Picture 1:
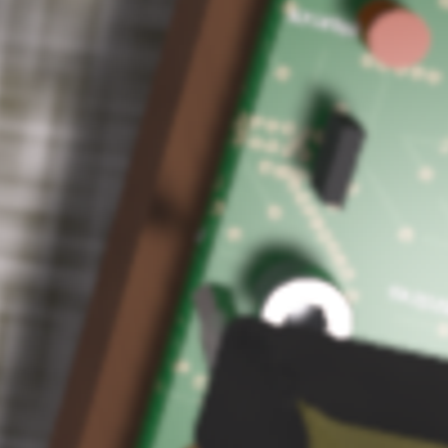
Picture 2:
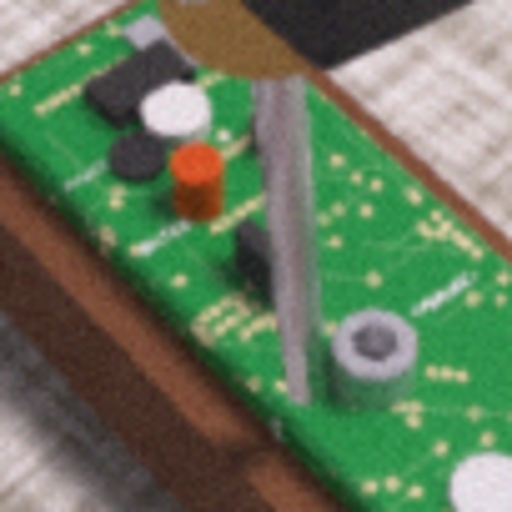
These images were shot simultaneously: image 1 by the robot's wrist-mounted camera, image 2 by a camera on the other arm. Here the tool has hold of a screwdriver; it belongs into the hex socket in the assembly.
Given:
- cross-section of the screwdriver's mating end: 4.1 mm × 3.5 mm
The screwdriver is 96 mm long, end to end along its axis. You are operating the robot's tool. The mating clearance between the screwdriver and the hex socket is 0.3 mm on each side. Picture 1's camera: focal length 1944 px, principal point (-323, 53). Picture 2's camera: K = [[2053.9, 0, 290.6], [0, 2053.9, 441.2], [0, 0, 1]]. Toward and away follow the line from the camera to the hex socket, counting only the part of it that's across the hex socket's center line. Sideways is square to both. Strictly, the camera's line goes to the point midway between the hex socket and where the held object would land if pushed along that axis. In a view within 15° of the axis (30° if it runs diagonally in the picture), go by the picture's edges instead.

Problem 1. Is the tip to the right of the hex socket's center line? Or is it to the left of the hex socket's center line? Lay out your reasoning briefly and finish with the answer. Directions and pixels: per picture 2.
Tip at (305, 389), hex socket at (374, 341)
Gap along the axis ≈ 0.2 mm
Pushed straight in, it lands at (305, 390)
Its miss has a component of 67.6 px left
Scale that way ≈ 10.71 px/mm
Offset = 67.6 / 10.71 = 6.3 mm
Final answer: left
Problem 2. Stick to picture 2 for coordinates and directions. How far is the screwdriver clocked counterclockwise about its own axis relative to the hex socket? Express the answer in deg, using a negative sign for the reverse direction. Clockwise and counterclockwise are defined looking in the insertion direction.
0
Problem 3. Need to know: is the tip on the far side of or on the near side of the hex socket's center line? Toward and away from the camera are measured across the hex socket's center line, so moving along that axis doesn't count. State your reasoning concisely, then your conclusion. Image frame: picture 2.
Picture 2: tip at (305, 389), hex socket at (374, 341)
Picture 1: tip at (214, 299), hex socket at (306, 321)
Let g be the gap along the axis, d the offset away from picture 2's camera, and s the offset to the right in picture 2
s ≈ -6.3 mm
In picture 2 it looks -4.7 mm out along the axis: 0.57 g + 0.82 d + 0.02 s = -4.7
In picture 1 it looks -6.6 mm across the axis (right is positive): 0.99 d + 0.13 s = -6.6
Solving: g = 0.4 mm, d = -5.8 mm
Final answer: near side
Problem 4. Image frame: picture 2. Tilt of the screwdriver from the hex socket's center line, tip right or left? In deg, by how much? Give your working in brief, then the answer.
Tip at (305, 389)
30 mm back along its center line: (287, 187)
If it were straight, that would be at (307, 182)
The difference has a component of 19.5 px left
At about 12.46 px/mm, that's 19.5 / 12.46 = 1.6 mm
Its tail end leans asin(1.6 / 30) = 3° that way, so its tip points right
Final answer: right, 3°
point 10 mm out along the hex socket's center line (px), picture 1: (326, 360)
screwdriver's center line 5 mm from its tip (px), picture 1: (218, 316)
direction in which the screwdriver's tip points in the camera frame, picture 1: [0.19, -0.17, 0.97]
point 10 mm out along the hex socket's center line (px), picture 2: (378, 278)
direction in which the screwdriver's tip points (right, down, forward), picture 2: [0.05, 0.52, 0.85]
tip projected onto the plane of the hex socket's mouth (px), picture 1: (214, 298)
